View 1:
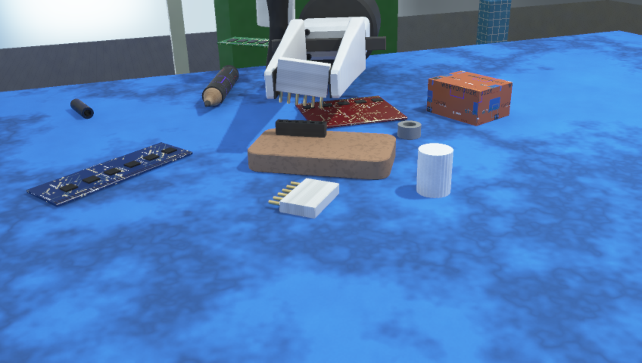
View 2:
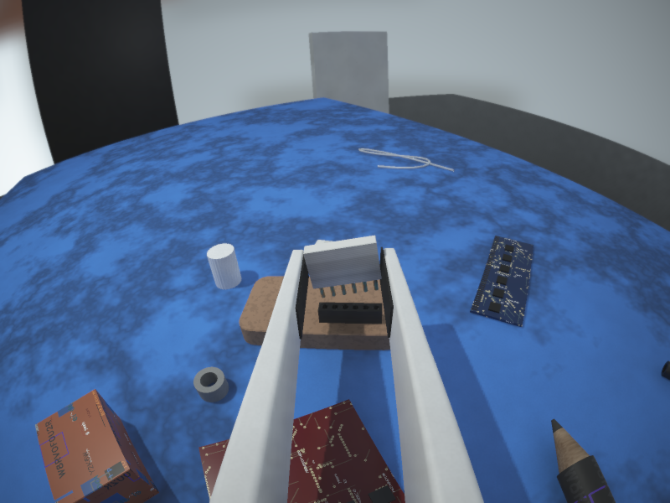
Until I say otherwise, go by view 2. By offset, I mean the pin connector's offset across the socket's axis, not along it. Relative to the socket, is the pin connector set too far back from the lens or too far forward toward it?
Too far forward toward the lens, 1.7 mm.

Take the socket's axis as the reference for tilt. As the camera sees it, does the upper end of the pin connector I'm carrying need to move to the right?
Yes

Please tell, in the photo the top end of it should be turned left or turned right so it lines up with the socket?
right

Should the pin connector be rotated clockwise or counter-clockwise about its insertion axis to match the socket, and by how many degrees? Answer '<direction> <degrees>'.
clockwise 5

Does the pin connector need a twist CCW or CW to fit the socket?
It needs a 5° twist CW.
